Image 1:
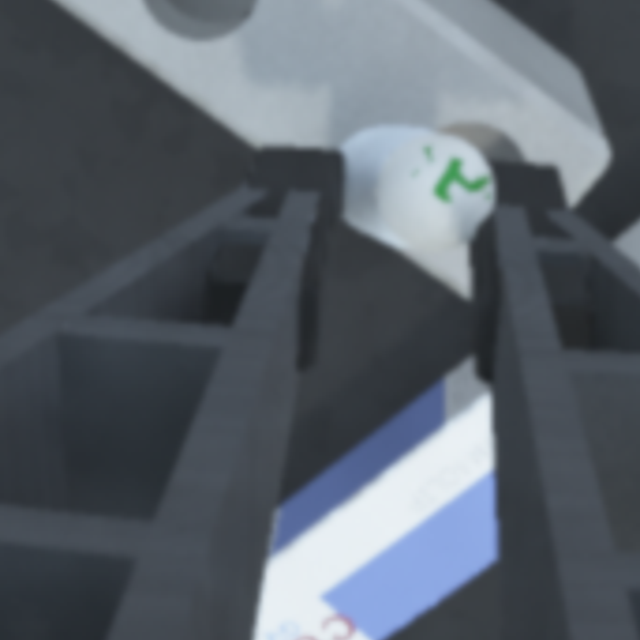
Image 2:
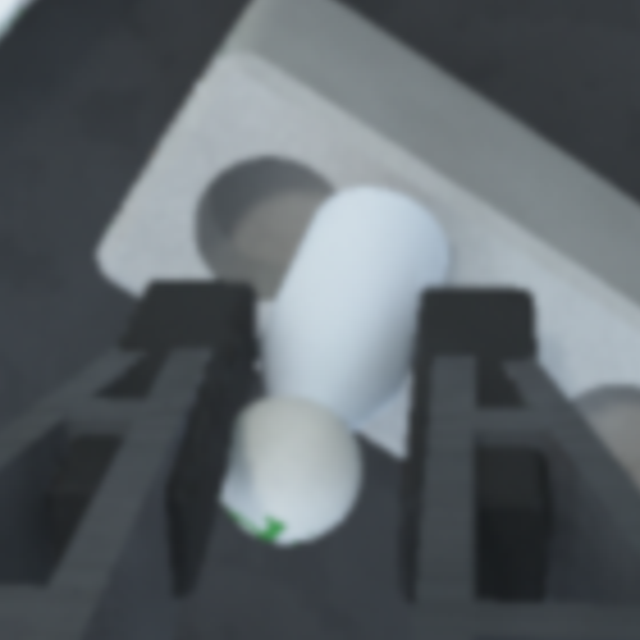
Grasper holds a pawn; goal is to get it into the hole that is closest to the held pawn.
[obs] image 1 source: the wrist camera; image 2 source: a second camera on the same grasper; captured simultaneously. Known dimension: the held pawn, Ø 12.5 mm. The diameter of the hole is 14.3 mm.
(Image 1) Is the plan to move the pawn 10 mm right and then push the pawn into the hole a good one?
No. Swing the pawn's tail end 12° left and 18° farther from the camera, pivoting on its leading end. Then make that move, and slide it straight in.
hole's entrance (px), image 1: [468, 179]
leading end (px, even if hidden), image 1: [382, 180]
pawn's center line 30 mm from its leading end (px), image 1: [439, 193]
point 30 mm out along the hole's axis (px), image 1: [475, 284]
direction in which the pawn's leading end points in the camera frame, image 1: [-0.25, -0.03, 0.97]
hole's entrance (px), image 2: [271, 230]
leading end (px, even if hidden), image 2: [381, 241]
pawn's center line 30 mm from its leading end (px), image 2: [281, 485]
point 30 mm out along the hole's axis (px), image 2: [223, 376]
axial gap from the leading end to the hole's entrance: 2 mm
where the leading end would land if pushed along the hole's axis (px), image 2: [382, 232]
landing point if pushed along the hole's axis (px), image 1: [383, 174]
